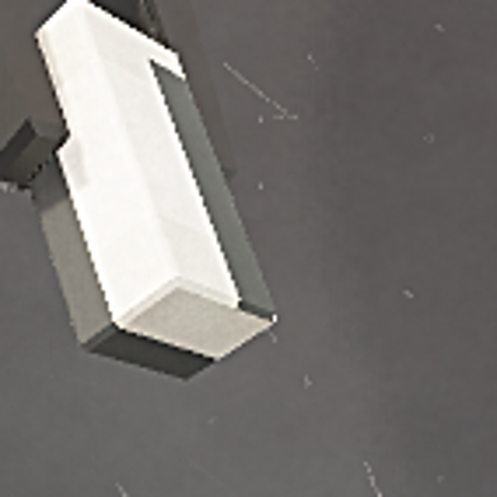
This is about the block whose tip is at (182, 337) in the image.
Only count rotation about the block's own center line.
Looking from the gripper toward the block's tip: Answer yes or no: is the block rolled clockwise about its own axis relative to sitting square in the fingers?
no
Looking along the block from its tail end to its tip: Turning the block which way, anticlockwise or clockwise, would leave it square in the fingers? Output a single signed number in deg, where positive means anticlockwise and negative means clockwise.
-10
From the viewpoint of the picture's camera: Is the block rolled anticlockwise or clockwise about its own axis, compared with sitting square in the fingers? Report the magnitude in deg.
10° clockwise
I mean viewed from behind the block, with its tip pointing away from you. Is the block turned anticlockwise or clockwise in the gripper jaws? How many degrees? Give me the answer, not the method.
10° anticlockwise
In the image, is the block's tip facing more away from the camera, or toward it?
toward
